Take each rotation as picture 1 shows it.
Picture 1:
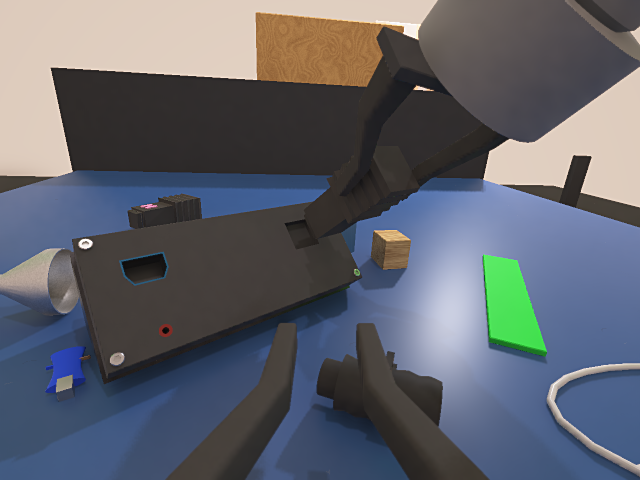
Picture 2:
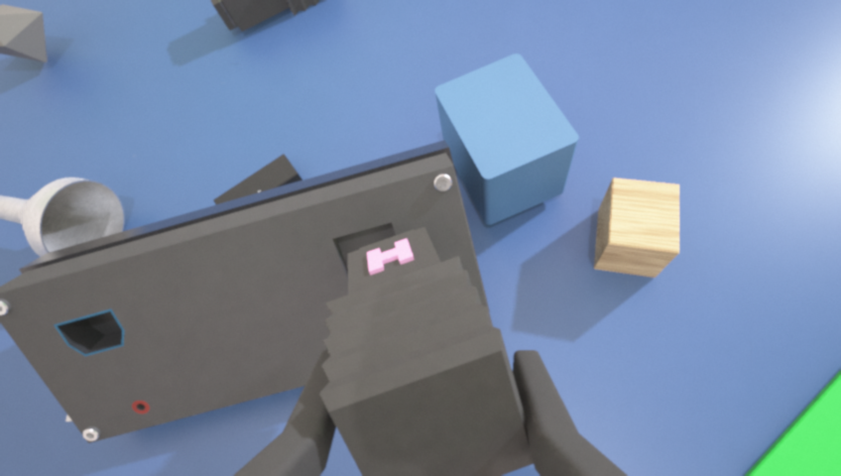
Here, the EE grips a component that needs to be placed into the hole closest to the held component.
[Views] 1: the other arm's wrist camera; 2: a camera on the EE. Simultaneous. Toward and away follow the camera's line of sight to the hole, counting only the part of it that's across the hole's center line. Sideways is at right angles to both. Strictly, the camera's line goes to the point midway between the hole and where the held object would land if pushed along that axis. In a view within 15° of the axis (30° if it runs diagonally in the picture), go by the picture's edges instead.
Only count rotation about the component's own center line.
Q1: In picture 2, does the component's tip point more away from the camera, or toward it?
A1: away
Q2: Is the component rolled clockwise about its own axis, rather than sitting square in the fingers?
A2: no
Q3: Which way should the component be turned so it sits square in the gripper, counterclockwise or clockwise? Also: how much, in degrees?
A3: 17° clockwise
